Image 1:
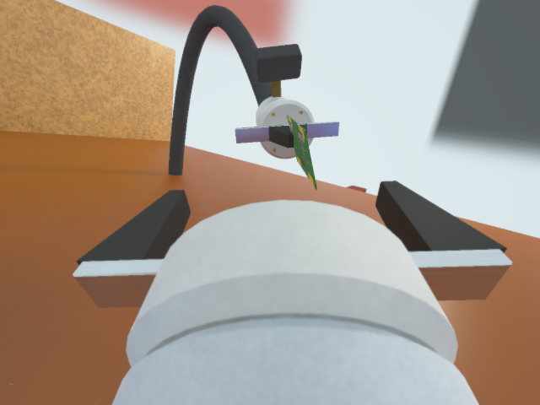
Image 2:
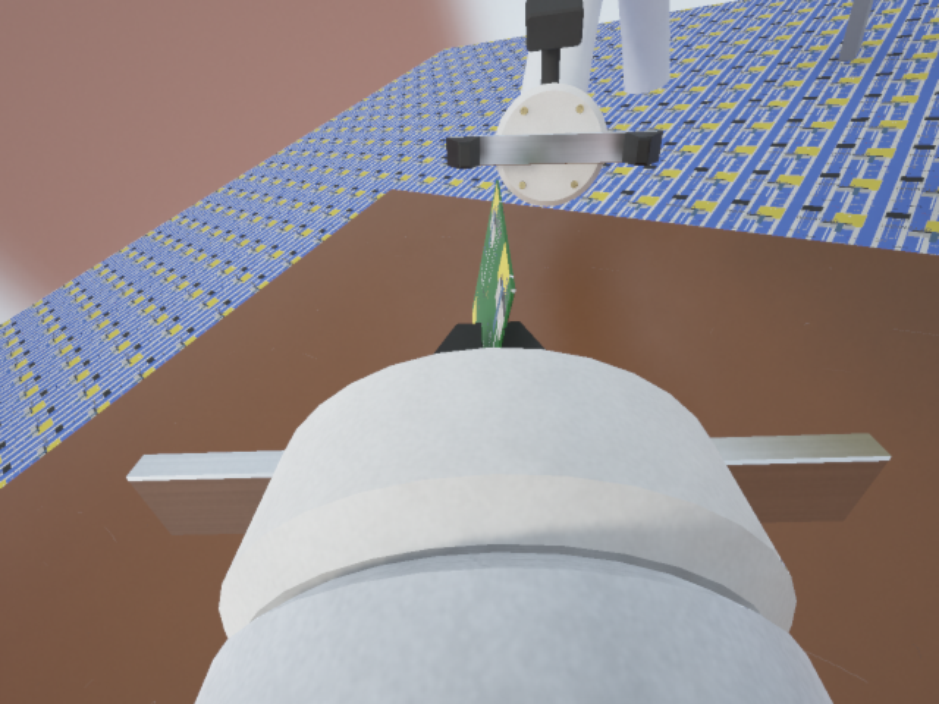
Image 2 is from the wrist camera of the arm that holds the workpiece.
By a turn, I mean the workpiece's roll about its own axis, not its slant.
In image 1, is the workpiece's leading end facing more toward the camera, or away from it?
toward
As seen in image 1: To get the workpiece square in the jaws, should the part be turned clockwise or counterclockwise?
clockwise
